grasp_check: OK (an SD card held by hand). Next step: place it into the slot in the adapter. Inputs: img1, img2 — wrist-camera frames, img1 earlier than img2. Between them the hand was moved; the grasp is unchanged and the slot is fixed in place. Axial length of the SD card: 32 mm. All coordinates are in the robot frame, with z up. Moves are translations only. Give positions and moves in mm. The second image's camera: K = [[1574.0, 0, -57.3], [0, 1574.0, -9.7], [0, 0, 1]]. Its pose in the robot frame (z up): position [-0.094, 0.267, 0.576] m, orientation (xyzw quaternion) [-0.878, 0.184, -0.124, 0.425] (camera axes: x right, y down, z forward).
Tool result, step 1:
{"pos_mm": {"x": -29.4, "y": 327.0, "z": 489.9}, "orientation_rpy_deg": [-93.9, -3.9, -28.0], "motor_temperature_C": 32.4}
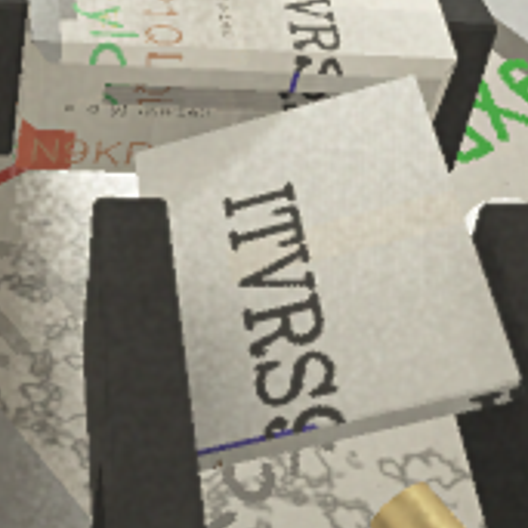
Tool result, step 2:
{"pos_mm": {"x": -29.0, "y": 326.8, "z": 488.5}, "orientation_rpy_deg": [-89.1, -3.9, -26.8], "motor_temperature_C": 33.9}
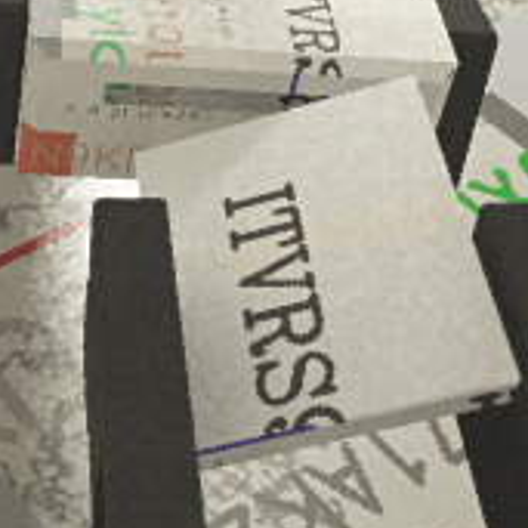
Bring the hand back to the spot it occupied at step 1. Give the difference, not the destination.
{"x": -0.4, "y": 0.2, "z": 1.4}
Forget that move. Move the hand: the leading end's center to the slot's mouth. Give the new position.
{"x": -29.3, "y": 330.4, "z": 487.8}
